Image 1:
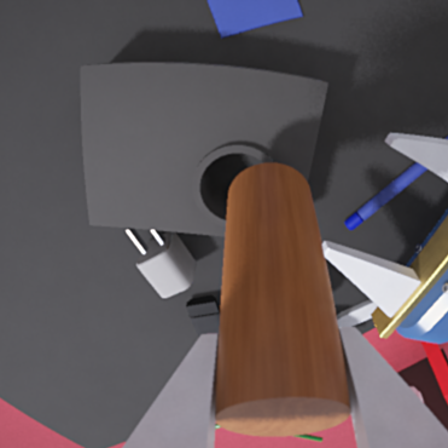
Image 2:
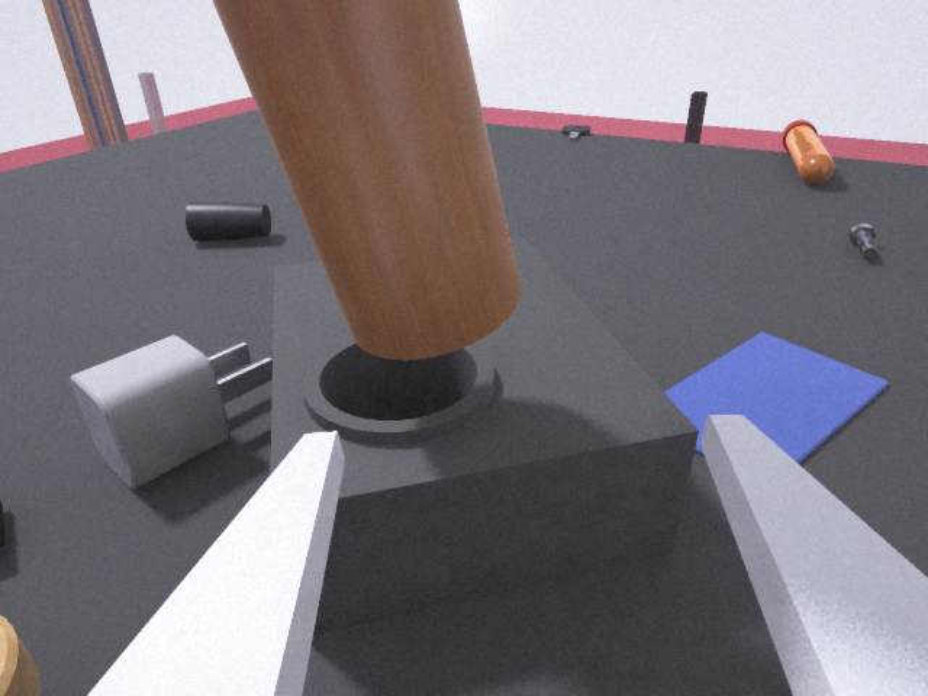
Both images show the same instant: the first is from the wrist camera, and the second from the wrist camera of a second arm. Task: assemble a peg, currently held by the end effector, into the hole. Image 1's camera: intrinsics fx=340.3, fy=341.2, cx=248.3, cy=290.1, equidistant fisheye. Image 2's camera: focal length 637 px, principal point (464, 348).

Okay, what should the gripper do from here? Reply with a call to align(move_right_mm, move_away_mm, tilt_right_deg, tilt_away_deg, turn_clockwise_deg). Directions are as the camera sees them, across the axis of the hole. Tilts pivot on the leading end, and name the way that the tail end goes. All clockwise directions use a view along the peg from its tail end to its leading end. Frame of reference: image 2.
align(-7.7, 11.1, 13, 4, 0)
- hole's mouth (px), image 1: (237, 189)
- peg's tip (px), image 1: (269, 198)
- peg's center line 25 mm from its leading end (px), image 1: (273, 244)
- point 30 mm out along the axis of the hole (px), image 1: (234, 220)
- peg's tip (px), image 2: (435, 304)
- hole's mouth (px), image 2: (398, 372)
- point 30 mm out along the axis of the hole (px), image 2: (386, 234)
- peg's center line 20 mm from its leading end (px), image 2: (402, 200)
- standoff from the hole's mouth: 20.7 mm
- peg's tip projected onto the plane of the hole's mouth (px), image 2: (439, 400)
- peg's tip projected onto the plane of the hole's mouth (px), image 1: (267, 179)
